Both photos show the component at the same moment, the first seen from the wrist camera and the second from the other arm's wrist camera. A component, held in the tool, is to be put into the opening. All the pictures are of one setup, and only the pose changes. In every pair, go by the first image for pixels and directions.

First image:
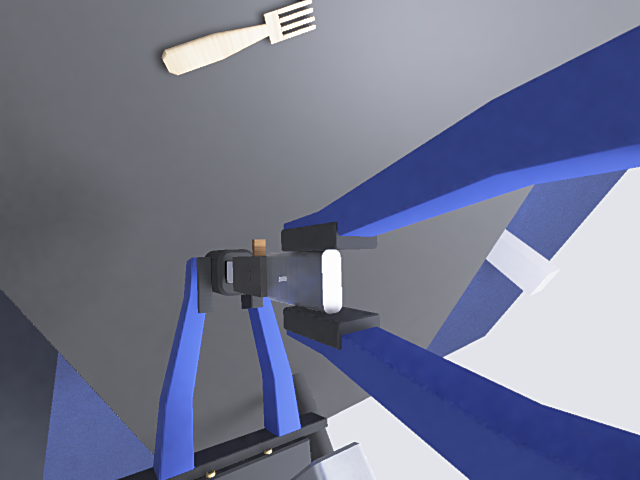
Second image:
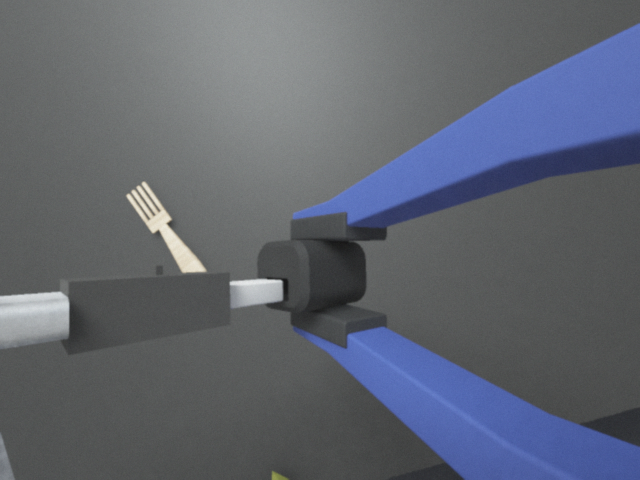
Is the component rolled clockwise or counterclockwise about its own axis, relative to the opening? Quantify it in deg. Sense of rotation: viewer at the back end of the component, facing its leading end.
0 deg
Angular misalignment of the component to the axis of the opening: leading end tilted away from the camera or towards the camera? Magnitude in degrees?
0 deg
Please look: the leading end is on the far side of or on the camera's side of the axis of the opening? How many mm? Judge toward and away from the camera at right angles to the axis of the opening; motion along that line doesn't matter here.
0.0 mm
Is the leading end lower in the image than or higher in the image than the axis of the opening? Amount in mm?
0.0 mm

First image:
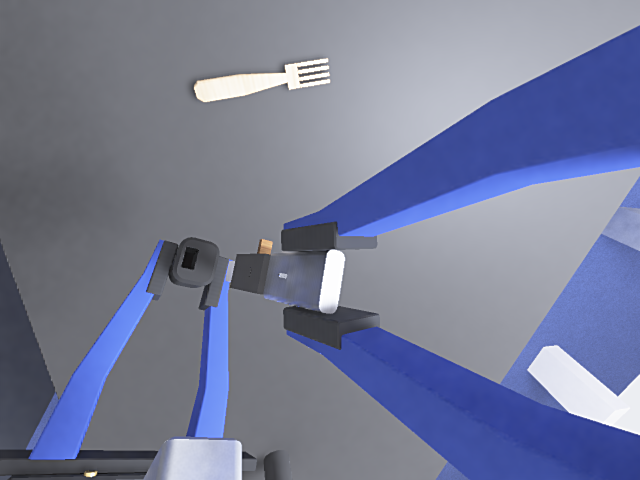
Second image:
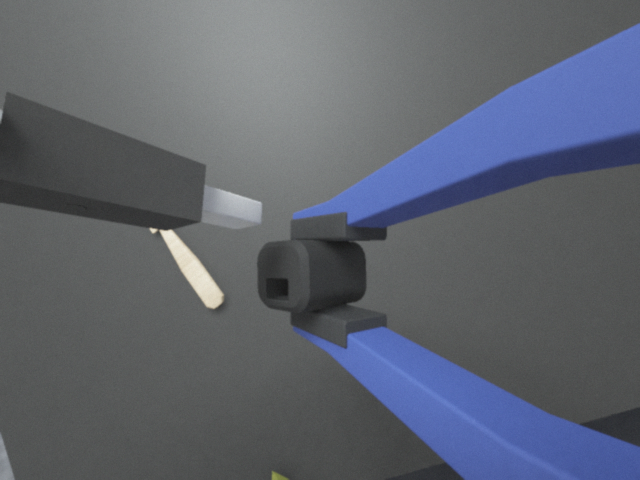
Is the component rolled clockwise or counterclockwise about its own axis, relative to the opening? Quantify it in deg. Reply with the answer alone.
counterclockwise, 3 deg
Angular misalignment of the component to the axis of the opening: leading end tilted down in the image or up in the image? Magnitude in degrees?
up, 7 deg
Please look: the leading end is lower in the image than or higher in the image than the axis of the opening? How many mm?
lower, 8.2 mm
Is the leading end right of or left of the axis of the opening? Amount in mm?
right, 22.5 mm

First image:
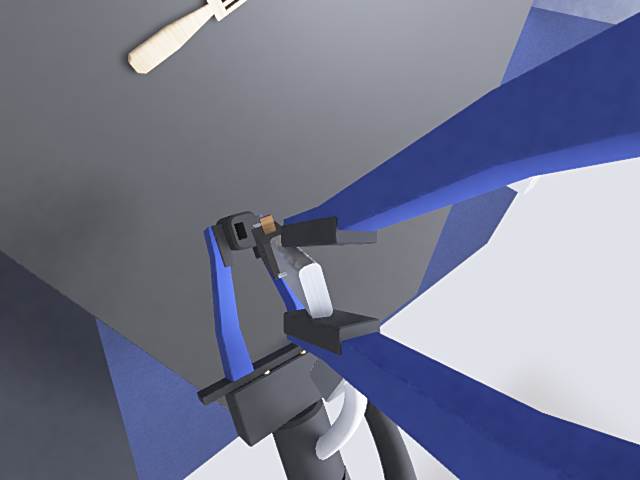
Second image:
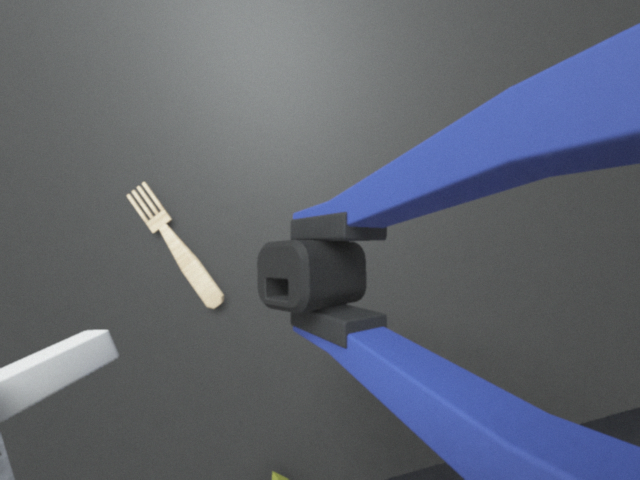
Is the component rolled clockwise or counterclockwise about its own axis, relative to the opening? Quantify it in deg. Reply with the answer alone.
counterclockwise, 6 deg
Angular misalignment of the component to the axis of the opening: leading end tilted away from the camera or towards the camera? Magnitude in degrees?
away, 16 deg
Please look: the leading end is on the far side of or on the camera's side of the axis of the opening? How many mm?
camera's side, 6.9 mm
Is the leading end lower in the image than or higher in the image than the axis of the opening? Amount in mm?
lower, 3.4 mm
